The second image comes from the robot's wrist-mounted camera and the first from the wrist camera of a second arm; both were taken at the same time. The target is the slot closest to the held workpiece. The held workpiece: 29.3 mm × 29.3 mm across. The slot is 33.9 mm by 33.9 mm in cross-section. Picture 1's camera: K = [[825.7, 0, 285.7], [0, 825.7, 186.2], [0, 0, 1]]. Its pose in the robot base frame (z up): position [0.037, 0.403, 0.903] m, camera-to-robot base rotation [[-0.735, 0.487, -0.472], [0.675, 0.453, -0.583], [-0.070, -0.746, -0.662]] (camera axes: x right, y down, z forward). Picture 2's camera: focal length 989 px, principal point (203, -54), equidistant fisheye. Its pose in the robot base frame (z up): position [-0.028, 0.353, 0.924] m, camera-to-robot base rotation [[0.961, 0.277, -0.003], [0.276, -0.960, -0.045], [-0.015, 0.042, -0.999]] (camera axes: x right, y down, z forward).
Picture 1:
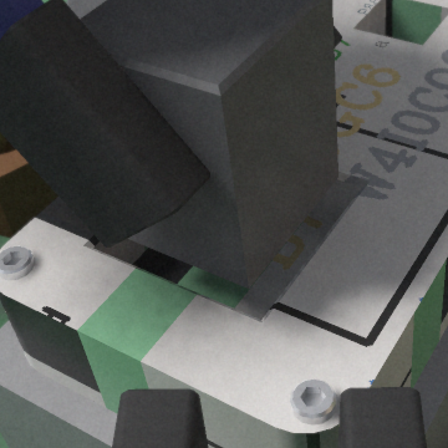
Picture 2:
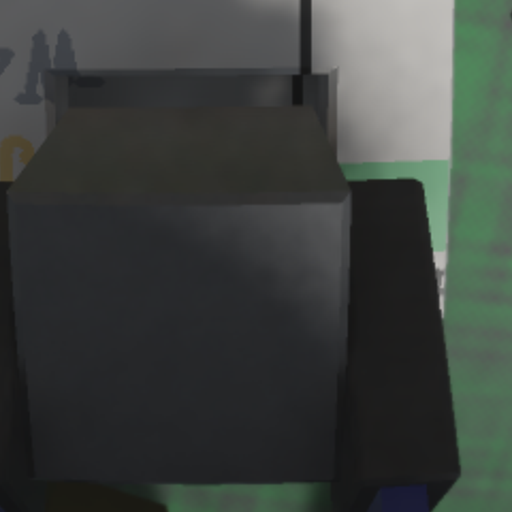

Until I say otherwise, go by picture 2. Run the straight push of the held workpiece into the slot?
Yes. It's lined up and straight, so slide it straight in.
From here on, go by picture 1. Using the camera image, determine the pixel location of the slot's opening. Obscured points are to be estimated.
(229, 212)
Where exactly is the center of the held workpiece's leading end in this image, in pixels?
(223, 205)
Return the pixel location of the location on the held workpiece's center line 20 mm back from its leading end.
(208, 112)
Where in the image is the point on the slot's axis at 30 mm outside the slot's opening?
(206, 66)
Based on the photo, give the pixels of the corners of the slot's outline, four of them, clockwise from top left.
(91, 243), (205, 132), (361, 183), (260, 315)
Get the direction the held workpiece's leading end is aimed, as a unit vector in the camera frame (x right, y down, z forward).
[0.07, 0.75, 0.66]
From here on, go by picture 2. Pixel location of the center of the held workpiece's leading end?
(192, 220)
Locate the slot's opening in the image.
(192, 209)
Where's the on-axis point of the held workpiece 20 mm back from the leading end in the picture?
(187, 279)
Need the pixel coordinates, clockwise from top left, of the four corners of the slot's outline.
(52, 77), (329, 75), (325, 329), (64, 330)
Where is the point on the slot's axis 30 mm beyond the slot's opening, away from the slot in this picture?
(183, 303)
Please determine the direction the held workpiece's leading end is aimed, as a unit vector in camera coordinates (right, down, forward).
[0.02, -0.04, 1.00]
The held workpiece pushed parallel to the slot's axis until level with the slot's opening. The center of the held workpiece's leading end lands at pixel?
(192, 217)
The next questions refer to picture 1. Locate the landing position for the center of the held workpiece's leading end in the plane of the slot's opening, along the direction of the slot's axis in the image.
(224, 211)
